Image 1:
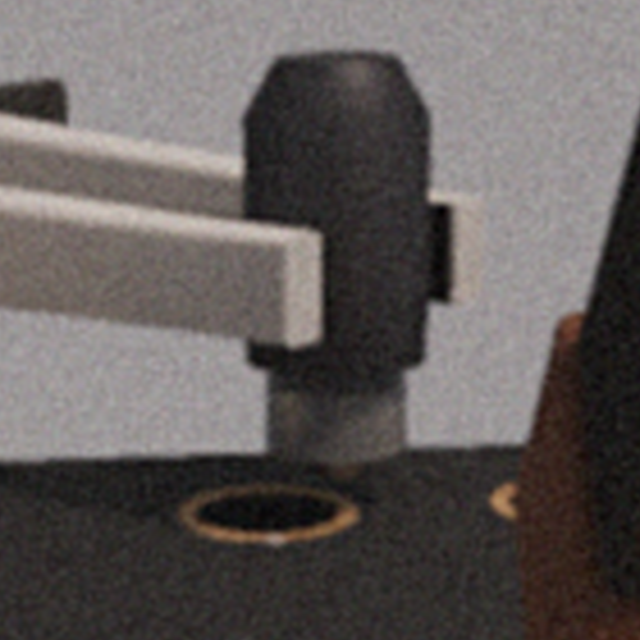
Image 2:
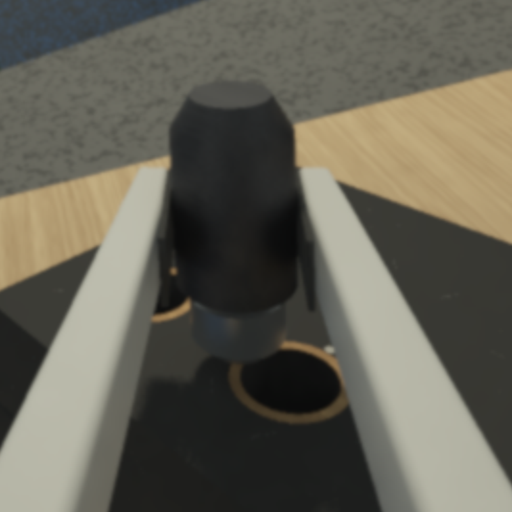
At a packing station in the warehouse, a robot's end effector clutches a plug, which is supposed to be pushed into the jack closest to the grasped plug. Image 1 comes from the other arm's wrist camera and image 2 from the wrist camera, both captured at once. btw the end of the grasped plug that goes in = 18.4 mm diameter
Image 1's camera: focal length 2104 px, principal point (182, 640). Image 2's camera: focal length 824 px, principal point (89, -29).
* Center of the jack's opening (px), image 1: (267, 512)
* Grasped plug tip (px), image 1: (335, 464)
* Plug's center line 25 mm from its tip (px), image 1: (336, 271)
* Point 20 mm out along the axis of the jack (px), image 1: (265, 359)
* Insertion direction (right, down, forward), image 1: [0.02, 0.93, 0.36]
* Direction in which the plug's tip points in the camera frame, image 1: [0.02, 0.93, 0.36]
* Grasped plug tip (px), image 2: (238, 342)
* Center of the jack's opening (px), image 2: (290, 379)
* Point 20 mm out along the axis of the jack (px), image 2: (287, 284)
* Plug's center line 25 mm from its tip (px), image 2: (234, 224)
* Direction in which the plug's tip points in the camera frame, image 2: [0.06, 0.98, 0.18]
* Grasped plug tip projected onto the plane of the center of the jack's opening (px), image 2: (239, 365)
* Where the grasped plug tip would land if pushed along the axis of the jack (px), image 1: (335, 501)
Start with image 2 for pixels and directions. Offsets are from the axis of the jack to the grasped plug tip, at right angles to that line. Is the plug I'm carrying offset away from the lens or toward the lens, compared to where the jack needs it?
It's offset away from the lens.
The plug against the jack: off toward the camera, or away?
away
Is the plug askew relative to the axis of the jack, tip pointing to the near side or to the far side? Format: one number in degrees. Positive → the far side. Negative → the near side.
0.0
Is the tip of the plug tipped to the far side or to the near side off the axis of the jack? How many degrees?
0.0 deg
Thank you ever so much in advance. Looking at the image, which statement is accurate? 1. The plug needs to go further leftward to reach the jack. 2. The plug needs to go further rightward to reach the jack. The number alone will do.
2
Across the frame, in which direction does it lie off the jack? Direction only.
left
